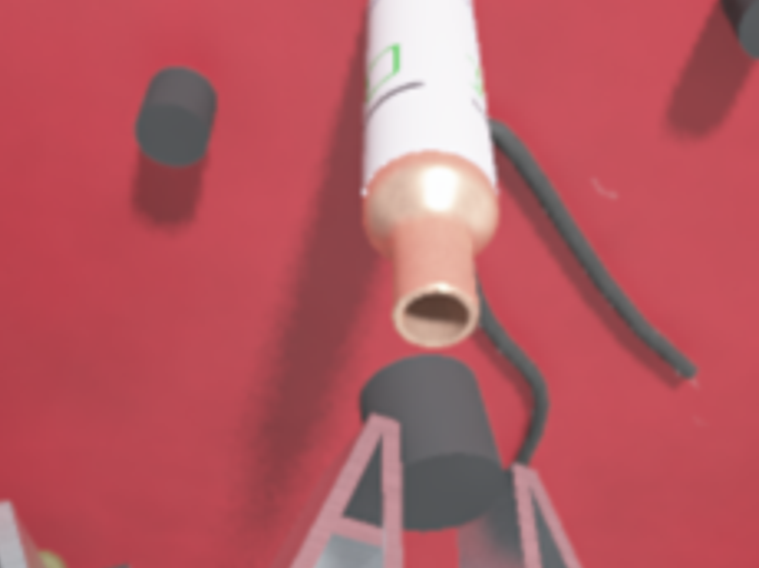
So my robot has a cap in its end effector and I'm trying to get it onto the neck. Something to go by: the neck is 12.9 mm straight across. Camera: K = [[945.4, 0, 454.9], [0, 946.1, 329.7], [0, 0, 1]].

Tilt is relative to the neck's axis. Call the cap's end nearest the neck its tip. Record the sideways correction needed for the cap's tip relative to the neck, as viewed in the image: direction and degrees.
Right, 9°
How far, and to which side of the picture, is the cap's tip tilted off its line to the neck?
9° to the left
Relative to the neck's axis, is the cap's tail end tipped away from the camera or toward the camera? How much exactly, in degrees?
1 degree away
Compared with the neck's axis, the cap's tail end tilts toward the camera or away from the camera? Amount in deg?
1 degree away
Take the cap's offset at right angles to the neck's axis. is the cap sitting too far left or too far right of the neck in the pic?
too far left
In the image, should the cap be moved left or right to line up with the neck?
Right
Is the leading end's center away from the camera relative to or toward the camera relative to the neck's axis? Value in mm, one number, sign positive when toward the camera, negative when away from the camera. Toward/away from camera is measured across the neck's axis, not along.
-1.0
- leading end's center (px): [418, 393]
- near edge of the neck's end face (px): [434, 286]
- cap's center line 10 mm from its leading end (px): [431, 449]
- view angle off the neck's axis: 44 degrees
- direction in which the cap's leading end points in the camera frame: [-0.20, -0.71, 0.68]
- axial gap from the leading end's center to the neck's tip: 14.3 mm
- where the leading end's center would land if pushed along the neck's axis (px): [416, 323]
